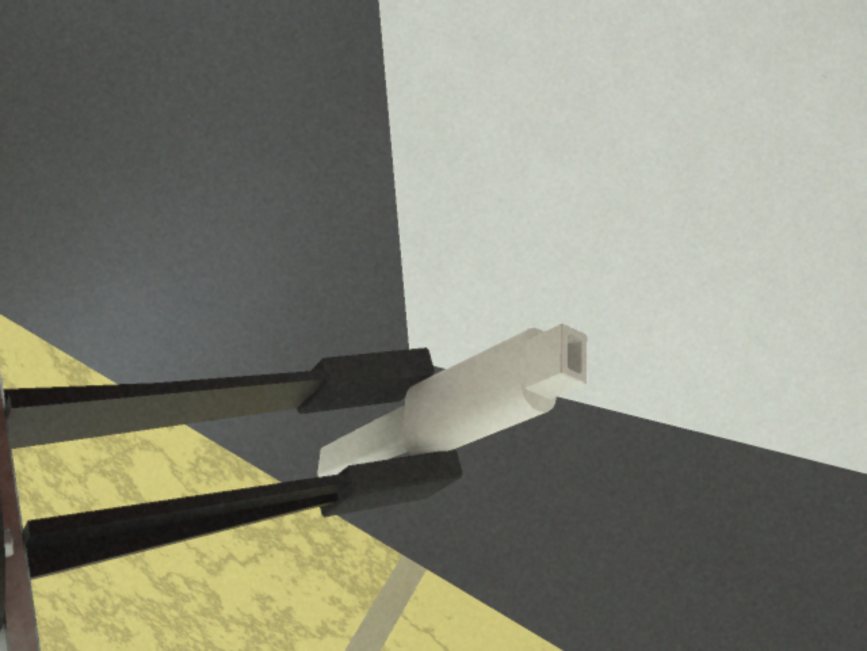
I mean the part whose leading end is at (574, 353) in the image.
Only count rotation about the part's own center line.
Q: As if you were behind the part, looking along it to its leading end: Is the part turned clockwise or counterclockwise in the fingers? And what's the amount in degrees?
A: 21 deg counterclockwise
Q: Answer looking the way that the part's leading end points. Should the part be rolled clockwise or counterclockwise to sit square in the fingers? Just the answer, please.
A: Clockwise
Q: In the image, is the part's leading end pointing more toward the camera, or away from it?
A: Toward
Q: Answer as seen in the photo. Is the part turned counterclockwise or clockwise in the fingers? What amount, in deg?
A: 21 deg clockwise
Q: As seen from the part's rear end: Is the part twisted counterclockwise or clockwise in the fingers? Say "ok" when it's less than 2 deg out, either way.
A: Counterclockwise
